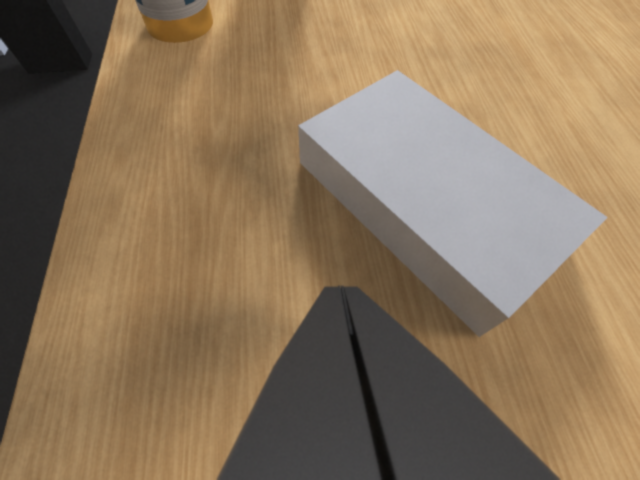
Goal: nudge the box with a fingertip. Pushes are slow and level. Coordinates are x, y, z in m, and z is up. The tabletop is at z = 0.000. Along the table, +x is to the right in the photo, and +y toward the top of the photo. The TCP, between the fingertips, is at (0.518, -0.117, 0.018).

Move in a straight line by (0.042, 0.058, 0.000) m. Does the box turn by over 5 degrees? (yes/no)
no

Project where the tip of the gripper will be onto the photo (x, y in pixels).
(426, 186)

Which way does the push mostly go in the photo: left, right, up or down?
up

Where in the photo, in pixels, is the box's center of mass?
(433, 186)

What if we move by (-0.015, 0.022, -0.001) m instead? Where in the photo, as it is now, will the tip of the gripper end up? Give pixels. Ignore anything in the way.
(301, 253)

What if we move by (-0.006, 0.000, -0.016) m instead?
(322, 318)
